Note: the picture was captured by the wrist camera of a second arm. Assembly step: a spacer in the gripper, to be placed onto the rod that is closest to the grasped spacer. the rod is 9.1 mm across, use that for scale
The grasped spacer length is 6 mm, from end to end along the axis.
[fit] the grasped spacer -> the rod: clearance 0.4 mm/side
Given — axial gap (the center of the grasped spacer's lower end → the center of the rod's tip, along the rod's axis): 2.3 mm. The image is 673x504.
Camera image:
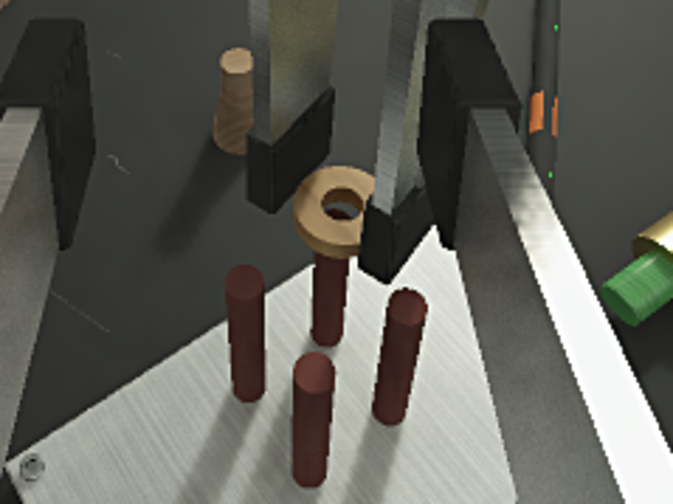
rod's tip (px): (334, 224)
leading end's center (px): (340, 218)
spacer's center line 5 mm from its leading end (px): (342, 205)
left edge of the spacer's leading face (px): (293, 213)
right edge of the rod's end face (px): (353, 226)
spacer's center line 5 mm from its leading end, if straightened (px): (341, 206)
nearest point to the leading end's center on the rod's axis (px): (334, 219)
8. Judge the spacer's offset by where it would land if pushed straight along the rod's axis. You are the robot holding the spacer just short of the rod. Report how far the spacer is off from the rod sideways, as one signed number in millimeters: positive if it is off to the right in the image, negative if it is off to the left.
+1.5 mm
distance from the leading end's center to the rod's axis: 1.5 mm
